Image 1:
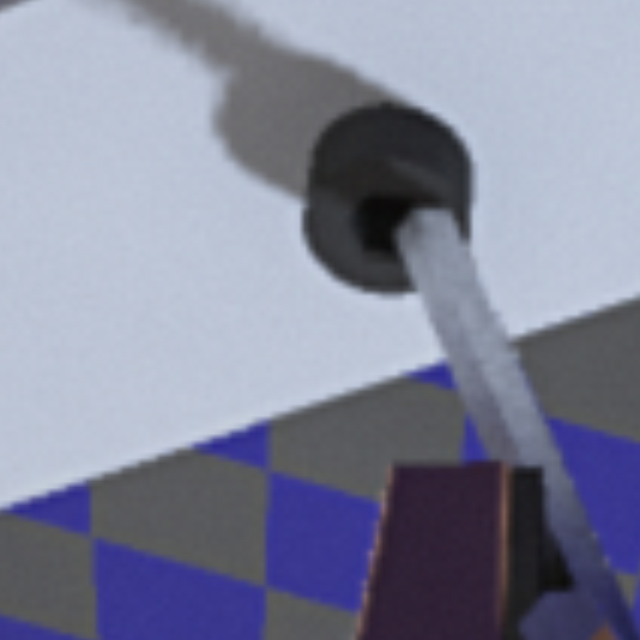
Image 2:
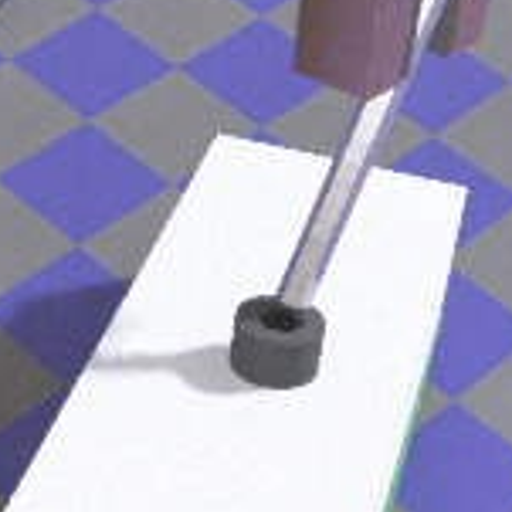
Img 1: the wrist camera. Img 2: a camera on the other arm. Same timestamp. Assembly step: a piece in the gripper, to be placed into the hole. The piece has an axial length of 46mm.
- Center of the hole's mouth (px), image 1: (386, 228)
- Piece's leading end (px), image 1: (426, 230)
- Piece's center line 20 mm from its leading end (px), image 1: (524, 455)
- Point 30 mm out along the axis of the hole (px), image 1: (352, 562)
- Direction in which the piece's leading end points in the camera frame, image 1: [-0.33, -0.73, 0.60]
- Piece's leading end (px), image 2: (291, 303)
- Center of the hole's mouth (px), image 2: (280, 318)
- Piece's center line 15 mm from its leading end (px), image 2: (344, 181)
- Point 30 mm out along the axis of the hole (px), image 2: (320, 67)
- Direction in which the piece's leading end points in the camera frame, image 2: [-0.37, 0.84, 0.39]
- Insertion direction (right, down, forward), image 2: [-0.12, 0.79, 0.60]
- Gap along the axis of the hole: 0.7 mm
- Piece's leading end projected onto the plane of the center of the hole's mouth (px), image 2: (290, 309)
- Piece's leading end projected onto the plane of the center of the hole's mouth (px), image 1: (426, 223)
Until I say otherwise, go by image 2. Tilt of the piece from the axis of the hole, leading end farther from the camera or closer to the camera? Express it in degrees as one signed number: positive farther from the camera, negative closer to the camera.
-13.4
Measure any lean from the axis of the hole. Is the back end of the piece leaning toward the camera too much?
No
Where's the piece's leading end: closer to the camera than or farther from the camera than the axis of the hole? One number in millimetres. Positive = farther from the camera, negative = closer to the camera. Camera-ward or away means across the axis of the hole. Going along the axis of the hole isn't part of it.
2.3
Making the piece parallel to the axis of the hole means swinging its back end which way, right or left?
Left
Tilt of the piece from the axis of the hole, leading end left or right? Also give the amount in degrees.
14.0 degrees left
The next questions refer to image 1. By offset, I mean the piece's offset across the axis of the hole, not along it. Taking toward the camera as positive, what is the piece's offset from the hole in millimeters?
0.7 mm
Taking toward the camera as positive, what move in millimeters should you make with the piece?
-0.7 mm
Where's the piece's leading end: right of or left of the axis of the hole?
Right
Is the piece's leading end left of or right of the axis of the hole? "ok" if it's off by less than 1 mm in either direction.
Right
